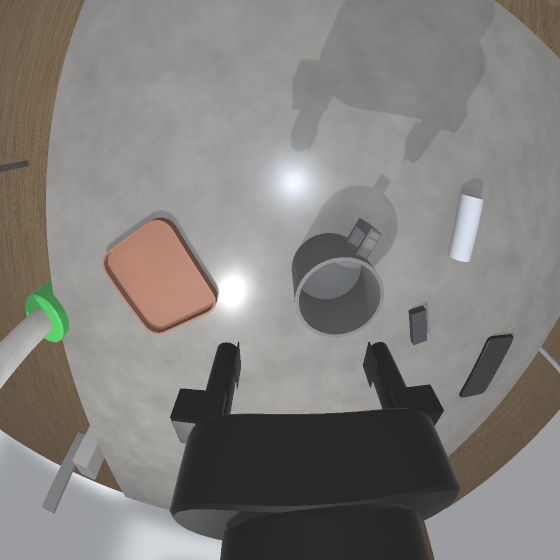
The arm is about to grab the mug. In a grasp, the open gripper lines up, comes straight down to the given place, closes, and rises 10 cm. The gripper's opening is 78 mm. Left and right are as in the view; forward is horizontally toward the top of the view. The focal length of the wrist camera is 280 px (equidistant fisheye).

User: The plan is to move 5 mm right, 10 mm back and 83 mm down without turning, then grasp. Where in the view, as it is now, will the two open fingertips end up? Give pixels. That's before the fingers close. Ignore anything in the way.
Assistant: [257, 301] and [345, 302]

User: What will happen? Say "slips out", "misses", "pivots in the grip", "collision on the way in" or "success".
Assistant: misses
